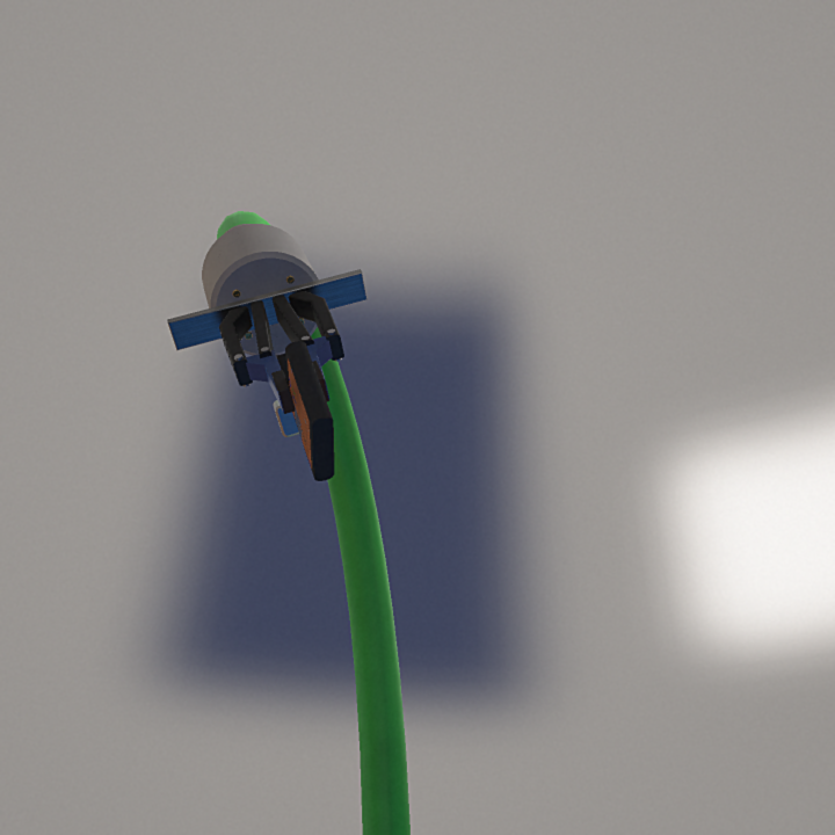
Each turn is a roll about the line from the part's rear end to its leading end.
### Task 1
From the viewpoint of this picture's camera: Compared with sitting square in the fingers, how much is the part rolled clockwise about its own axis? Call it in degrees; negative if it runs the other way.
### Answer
6

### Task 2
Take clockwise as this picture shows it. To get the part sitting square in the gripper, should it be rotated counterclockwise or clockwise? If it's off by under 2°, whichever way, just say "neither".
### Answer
Counterclockwise

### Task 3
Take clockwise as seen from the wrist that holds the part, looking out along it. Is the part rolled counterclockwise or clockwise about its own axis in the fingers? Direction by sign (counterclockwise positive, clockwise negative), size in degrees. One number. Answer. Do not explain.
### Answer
6
